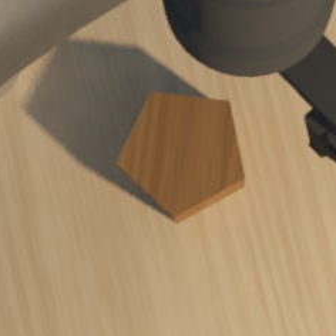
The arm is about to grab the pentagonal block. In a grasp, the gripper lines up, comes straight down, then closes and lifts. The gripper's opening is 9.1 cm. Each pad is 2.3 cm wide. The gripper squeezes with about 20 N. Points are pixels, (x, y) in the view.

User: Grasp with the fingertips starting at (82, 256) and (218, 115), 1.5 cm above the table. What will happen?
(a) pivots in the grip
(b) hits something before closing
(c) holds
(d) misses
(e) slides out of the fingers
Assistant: b
